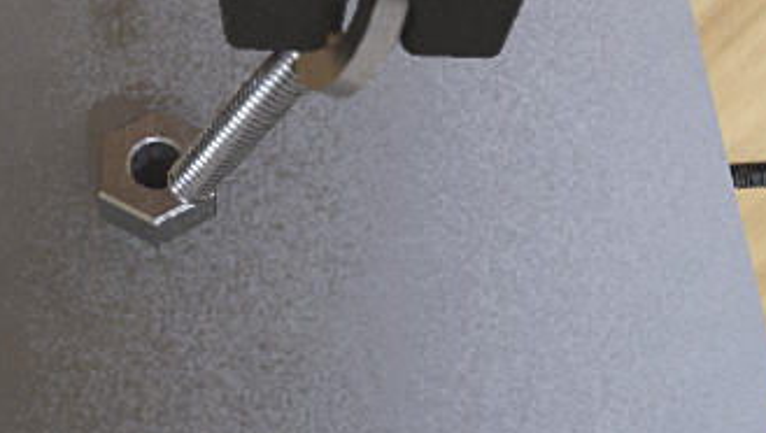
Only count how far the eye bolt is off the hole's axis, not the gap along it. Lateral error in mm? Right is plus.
3 mm
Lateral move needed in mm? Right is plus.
-3 mm
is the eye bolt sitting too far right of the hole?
yes
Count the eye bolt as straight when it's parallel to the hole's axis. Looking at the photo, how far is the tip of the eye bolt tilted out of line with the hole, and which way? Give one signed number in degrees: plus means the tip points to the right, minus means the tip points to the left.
-25°
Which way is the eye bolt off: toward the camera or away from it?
Toward the camera, 10 mm.
